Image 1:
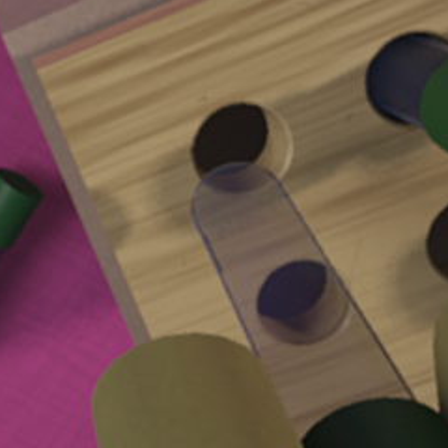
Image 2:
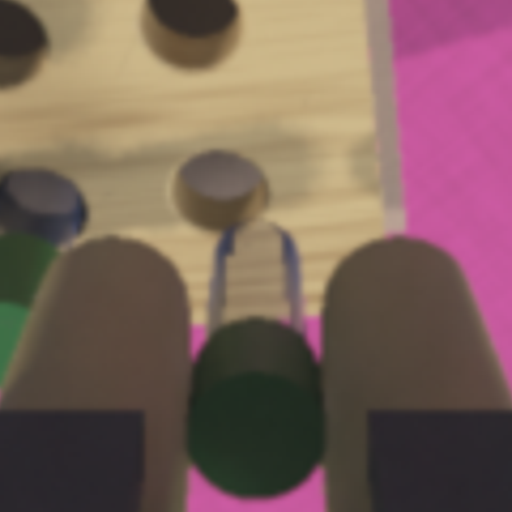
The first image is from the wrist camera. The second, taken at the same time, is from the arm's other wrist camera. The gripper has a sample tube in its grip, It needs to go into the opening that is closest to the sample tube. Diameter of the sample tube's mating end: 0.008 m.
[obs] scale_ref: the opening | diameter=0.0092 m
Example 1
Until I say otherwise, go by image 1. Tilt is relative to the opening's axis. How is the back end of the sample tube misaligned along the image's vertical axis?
Tilted down
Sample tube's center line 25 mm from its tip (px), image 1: (350, 413)
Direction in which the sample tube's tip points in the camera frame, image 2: [0.00, -0.38, 0.92]
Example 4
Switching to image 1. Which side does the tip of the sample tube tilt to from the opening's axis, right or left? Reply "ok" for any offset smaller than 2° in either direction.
Left
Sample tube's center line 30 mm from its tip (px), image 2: (256, 386)
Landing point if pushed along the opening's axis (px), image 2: (259, 192)
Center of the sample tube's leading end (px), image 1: (234, 197)
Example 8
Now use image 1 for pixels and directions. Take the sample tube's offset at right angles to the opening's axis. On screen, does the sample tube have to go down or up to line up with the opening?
Up
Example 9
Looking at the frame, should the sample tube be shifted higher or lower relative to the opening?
Higher
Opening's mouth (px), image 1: (241, 149)
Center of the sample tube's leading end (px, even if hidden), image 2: (256, 258)
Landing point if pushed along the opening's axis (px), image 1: (202, 162)
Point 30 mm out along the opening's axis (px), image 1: (366, 262)
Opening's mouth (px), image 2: (218, 193)
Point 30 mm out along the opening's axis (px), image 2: (199, 389)
